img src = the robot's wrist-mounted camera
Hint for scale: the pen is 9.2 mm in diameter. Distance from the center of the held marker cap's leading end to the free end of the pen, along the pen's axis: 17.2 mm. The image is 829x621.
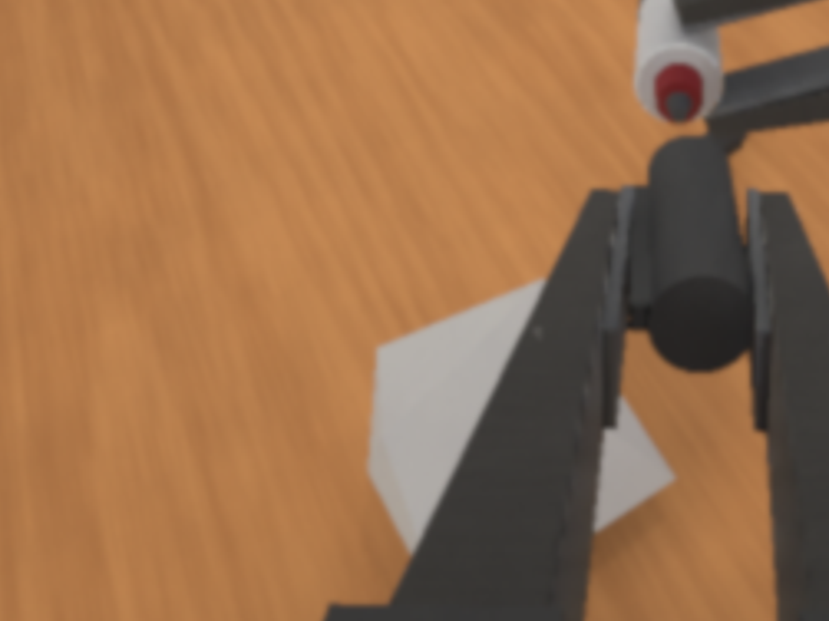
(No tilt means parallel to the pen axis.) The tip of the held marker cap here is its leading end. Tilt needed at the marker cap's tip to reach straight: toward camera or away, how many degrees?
Toward, 6°
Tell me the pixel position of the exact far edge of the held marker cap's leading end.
[689, 212]
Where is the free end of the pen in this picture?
[679, 116]
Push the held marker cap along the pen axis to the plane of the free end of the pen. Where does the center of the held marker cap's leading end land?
[687, 123]
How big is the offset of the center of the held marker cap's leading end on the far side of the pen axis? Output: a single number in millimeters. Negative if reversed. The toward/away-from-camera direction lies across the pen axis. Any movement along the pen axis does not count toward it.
1.5
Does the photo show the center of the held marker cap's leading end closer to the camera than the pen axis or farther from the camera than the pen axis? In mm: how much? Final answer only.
farther, 1.5 mm
